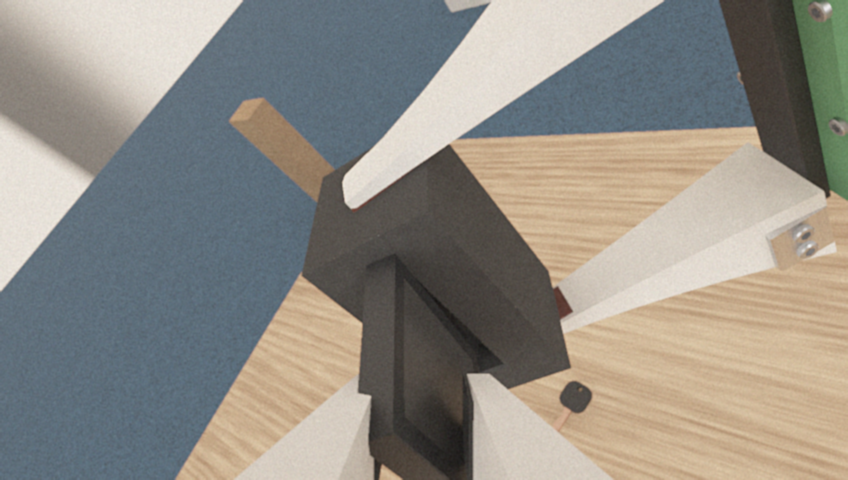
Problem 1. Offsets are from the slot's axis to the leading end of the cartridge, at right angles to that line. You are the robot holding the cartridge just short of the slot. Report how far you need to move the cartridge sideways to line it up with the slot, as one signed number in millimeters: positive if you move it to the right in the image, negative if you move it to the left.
+6.3 mm

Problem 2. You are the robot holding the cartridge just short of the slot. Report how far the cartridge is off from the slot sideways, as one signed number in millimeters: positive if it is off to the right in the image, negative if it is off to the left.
-6.3 mm

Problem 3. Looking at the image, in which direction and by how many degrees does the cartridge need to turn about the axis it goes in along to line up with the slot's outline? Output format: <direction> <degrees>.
counterclockwise 6.4

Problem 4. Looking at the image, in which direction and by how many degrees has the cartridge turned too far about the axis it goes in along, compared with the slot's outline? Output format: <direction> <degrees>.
clockwise 6.4

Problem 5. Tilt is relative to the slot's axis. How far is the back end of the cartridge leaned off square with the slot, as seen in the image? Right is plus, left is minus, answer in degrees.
1.7°

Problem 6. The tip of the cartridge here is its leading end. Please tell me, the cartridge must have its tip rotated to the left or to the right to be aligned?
To the right.

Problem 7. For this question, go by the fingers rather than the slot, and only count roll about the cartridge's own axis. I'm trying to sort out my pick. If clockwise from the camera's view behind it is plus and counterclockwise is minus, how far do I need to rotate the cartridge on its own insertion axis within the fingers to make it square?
28.4°

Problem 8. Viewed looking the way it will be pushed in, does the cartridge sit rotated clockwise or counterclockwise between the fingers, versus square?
counterclockwise

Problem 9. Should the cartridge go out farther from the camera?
Yes

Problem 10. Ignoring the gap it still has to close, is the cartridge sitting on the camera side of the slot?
Yes

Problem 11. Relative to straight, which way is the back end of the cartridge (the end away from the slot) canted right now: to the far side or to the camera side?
Camera side
